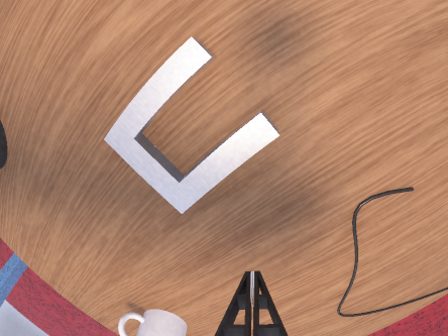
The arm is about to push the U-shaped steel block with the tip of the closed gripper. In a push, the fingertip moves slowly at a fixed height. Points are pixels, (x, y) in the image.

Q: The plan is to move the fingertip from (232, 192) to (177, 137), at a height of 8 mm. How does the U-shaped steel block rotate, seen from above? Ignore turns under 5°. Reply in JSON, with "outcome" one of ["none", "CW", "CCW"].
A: {"outcome": "none"}
